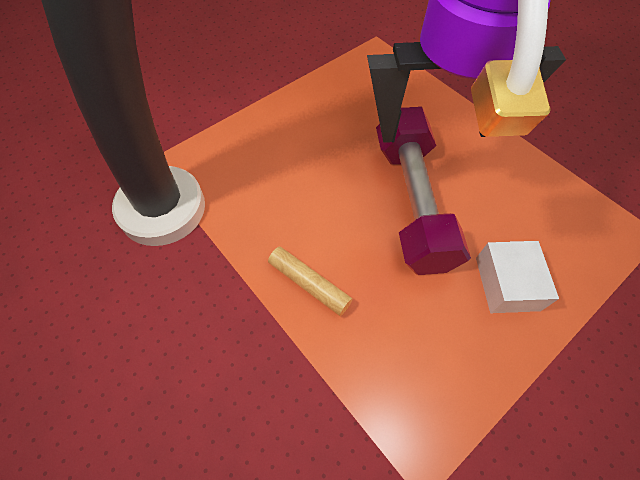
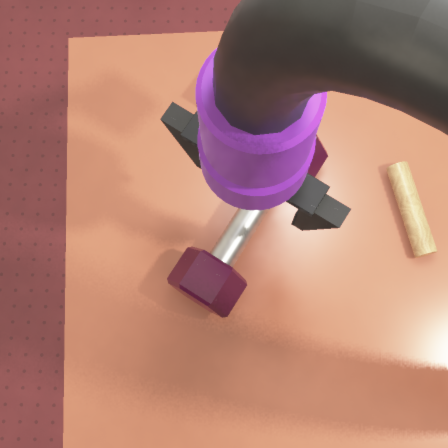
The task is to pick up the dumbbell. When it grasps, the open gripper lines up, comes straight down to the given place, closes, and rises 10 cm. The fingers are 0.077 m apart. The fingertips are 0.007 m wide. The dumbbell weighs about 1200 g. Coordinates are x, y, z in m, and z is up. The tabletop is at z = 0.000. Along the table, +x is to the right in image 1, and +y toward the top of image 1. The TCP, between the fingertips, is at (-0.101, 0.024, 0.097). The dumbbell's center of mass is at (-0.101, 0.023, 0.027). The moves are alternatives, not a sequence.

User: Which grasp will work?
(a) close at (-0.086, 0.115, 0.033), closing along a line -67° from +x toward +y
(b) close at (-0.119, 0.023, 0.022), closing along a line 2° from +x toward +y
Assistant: (b)
